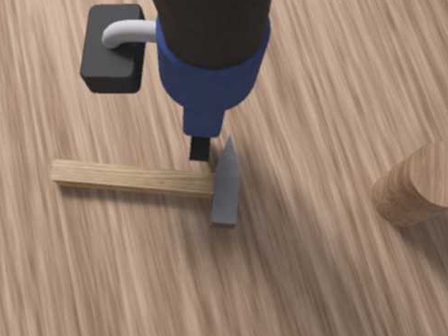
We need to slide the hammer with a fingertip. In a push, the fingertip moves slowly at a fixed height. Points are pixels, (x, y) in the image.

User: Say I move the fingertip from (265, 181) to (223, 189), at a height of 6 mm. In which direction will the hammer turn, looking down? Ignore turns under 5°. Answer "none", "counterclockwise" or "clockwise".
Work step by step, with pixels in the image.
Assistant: In the image, it goes mostly left.
The center of mass is at (215, 188).
The push's line passes through the center of mass.
Pushing left, through the center of mass, slides it with almost no turn.
Answer: none
